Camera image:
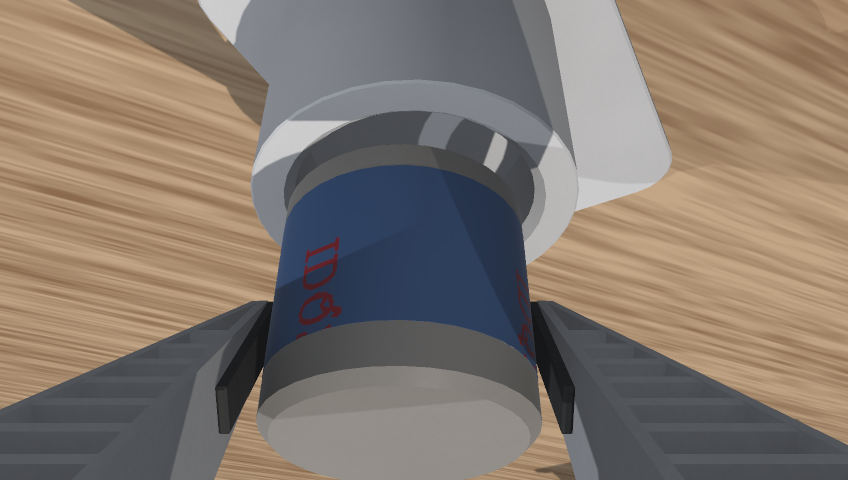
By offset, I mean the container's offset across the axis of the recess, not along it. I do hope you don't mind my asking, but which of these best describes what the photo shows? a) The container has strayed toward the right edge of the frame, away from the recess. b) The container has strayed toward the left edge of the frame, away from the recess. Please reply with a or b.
b
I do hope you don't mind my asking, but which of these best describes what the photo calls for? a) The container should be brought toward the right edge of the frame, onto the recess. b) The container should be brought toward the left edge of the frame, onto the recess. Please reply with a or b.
a
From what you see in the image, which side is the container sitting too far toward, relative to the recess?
The left
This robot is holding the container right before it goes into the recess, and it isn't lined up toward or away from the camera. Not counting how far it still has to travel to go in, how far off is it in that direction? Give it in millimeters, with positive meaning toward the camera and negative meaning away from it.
-1 mm
